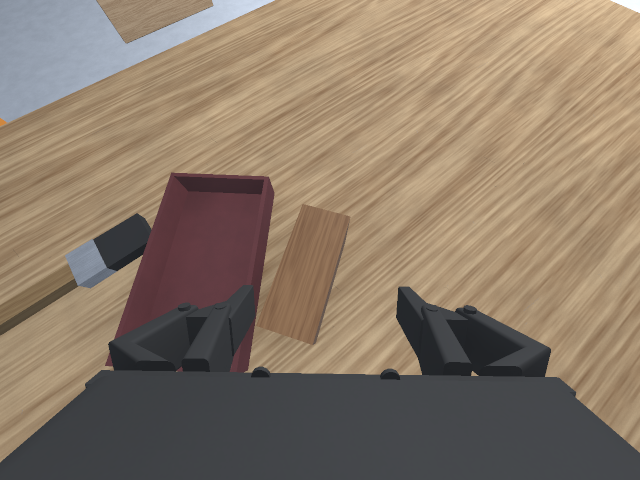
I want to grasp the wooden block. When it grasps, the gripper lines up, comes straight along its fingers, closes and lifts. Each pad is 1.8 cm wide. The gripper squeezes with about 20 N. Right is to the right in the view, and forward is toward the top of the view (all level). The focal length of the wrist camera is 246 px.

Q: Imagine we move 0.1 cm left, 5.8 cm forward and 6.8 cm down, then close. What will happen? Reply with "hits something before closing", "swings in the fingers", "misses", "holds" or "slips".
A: holds

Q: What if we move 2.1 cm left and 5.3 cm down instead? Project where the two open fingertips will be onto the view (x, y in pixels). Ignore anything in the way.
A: (245, 310) and (348, 311)

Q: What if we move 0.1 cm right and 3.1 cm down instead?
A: (268, 307) and (385, 309)

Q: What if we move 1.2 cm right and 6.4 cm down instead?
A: (292, 312) and (390, 313)

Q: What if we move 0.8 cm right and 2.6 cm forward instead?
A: (273, 254) and (406, 255)
